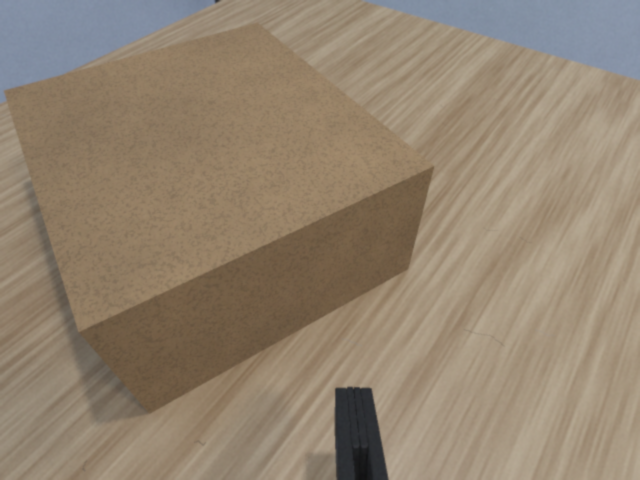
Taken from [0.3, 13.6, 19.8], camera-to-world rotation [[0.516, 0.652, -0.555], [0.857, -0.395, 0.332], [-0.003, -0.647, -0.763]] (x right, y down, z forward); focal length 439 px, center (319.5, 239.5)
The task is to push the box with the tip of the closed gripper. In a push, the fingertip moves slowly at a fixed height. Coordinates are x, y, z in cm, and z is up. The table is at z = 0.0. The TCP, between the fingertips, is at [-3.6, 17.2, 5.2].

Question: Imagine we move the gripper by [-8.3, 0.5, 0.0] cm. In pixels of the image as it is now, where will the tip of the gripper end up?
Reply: [256, 238]

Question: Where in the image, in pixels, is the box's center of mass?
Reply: [213, 182]

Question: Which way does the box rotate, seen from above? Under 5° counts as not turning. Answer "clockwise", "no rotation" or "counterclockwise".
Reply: no rotation

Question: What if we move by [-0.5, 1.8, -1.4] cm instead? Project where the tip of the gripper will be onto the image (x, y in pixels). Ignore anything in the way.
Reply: [382, 385]

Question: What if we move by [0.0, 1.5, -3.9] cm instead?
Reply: [378, 421]

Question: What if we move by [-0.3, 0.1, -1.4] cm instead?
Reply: [347, 412]

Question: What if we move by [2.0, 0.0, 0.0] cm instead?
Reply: [389, 464]

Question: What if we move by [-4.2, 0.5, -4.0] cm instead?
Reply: [305, 353]

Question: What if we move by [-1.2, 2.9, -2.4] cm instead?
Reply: [392, 365]

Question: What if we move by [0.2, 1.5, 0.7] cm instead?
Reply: [397, 381]
